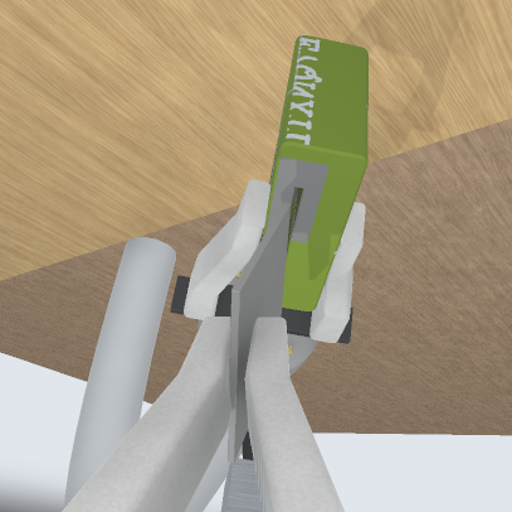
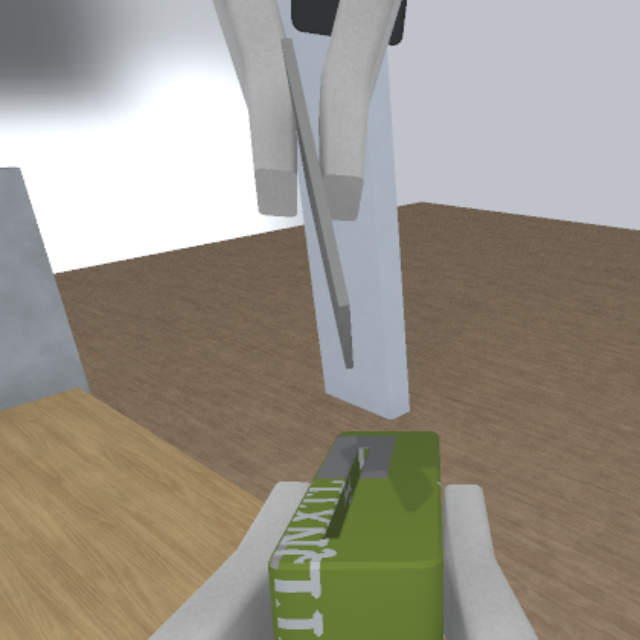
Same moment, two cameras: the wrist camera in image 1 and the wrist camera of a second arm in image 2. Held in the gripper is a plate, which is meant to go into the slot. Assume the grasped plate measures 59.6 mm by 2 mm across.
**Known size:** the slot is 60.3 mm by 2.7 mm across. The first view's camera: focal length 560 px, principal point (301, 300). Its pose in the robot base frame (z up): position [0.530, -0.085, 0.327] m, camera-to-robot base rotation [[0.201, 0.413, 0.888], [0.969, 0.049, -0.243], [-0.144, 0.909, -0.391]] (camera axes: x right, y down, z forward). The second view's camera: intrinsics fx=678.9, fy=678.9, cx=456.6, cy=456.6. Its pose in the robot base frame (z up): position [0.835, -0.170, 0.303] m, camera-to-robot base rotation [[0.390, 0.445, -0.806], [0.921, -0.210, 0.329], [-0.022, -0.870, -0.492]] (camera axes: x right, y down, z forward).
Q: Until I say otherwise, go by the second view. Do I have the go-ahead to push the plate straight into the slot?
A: No. Swing the plate's rear end 10° to the right and 20° toward the viewer, pivoting on its leading end. Turn it 8° clockwise, as seen from its rear end. Shift the plate 0.8 mm to the left and 13.2 mm toward the viewer. Then push it straight in.
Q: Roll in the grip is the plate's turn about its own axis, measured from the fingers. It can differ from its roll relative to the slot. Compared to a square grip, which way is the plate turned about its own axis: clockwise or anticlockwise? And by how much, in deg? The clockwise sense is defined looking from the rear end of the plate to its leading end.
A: Clockwise, 5°
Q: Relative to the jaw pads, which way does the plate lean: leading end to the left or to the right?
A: Right
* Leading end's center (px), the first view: (281, 285)
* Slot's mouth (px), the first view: (285, 246)
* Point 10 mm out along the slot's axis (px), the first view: (282, 266)
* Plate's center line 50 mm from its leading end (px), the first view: (233, 385)
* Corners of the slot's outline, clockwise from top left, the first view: (295, 187), (303, 189), (277, 292), (270, 291)
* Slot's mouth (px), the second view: (350, 483)
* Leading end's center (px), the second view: (347, 343)
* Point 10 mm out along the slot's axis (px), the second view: (348, 439)
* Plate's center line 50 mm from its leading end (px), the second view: (301, 129)
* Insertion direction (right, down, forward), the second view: [0.00, 0.96, 0.28]
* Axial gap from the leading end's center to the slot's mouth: 28.8 mm
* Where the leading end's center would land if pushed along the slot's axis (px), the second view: (352, 466)
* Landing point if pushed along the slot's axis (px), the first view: (288, 222)
